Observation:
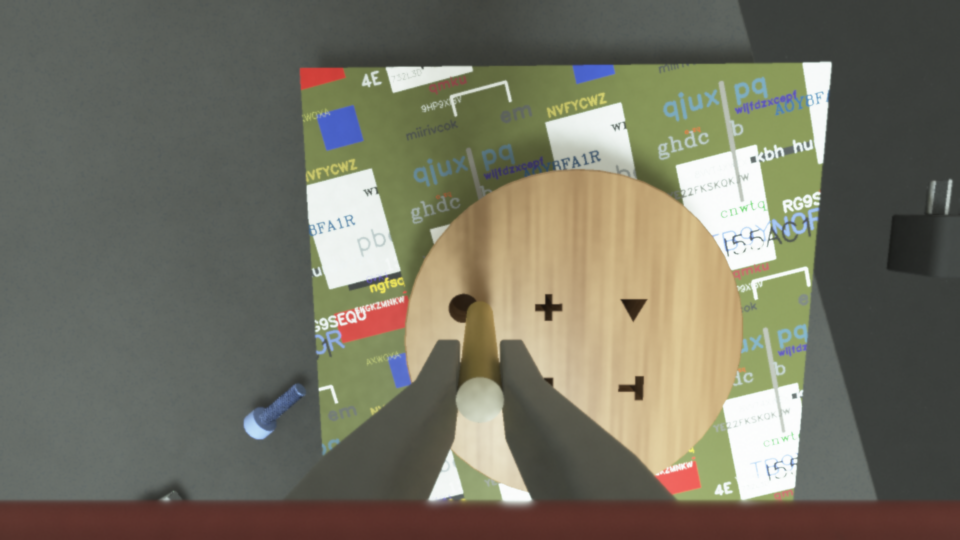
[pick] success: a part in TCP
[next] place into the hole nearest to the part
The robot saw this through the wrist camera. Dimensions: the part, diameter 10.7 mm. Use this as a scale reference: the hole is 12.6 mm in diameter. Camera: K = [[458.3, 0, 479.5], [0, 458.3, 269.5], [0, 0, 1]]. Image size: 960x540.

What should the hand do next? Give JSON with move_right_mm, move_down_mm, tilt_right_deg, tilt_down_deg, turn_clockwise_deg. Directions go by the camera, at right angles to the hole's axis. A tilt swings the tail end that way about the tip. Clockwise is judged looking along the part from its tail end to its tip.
{"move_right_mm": -6.9, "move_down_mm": -1.0, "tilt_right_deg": 0, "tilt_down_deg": 0, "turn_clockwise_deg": 0}
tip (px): [479, 314]
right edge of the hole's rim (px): [478, 308]
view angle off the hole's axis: 13 degrees
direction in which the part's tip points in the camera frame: [0.00, -0.13, 0.99]
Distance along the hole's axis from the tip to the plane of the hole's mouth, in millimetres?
Hard to tell from nearly end-on: roughly 0 to 17 mm. A look from the side would help.
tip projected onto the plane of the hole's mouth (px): [479, 310]
